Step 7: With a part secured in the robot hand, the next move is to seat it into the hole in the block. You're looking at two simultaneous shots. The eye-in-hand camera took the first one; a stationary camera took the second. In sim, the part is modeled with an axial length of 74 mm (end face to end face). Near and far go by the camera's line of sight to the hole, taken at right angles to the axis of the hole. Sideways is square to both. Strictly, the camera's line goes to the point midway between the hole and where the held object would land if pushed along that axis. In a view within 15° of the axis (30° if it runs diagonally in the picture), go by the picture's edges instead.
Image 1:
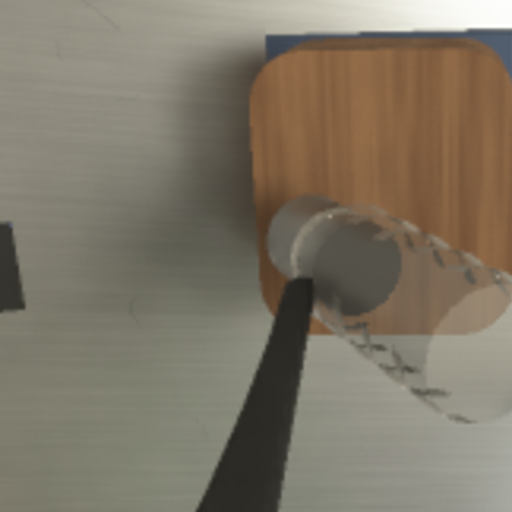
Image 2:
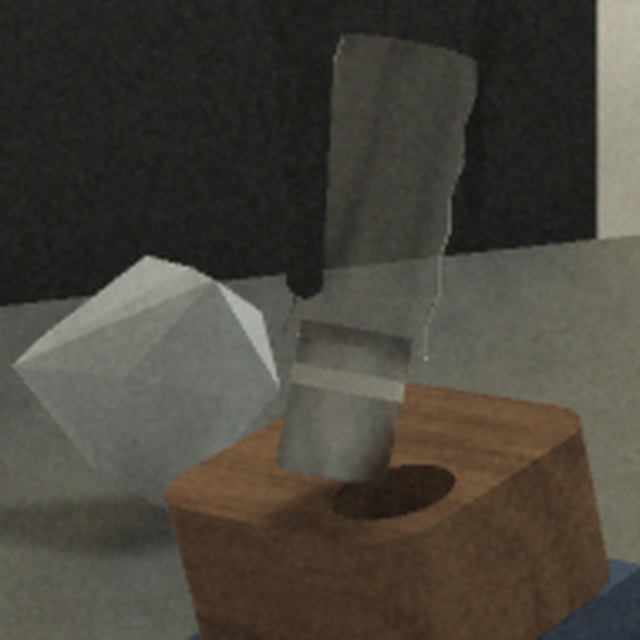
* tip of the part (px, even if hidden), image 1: (307, 236)
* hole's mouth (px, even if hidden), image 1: (340, 264)
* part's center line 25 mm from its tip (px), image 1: (356, 268)
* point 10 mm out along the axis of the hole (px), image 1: (335, 278)
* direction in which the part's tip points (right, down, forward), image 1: [-0.48, -0.29, 0.83]
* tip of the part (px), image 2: (330, 476)
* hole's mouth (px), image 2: (393, 491)
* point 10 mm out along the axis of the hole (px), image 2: (381, 438)
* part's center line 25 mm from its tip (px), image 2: (357, 332)
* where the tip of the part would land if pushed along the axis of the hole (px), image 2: (336, 501)
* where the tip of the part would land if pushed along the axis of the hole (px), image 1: (310, 231)

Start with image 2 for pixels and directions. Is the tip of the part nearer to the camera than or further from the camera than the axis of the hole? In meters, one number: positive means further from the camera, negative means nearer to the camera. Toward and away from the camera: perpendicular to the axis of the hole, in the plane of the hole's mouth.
0.002

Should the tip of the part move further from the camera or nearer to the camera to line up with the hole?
nearer

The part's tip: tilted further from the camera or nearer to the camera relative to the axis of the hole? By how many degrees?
20 degrees nearer

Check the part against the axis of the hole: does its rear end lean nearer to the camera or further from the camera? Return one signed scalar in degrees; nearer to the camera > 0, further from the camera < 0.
-20

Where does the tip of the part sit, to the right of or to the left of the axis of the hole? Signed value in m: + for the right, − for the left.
-0.010

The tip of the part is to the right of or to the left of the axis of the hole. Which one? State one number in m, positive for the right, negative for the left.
-0.010

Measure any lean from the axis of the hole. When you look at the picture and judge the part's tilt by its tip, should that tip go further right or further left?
The tip should go further right.

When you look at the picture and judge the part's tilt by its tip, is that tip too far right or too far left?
The tip is too far left.
